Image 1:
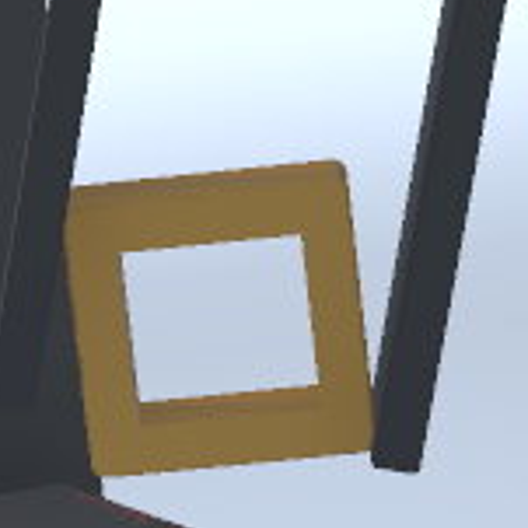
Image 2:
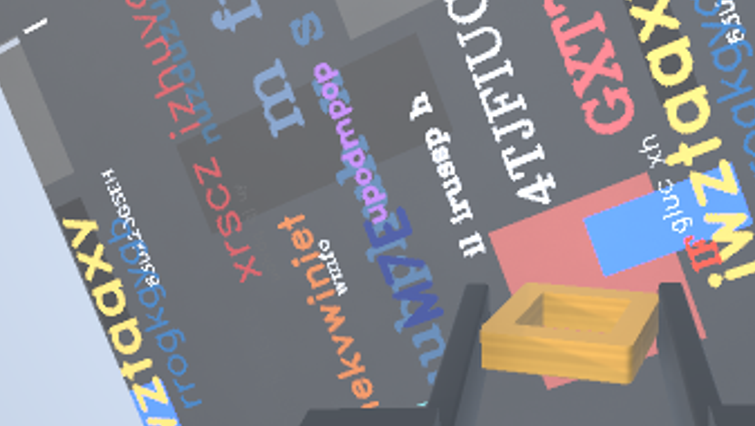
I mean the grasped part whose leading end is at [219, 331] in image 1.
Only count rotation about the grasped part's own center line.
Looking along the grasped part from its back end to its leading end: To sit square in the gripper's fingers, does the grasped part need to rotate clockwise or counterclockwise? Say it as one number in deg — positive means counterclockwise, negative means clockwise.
15.8
